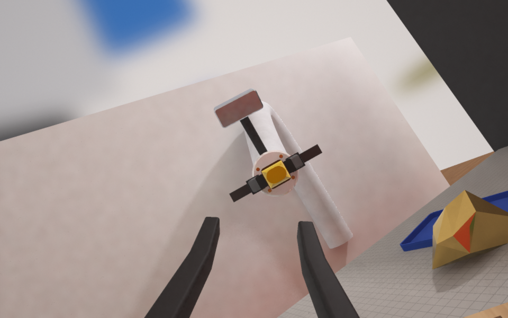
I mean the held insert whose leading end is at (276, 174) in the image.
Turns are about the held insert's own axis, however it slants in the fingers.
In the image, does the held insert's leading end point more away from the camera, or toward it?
Toward

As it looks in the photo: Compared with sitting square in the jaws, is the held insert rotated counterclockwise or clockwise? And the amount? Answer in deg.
0.0 deg
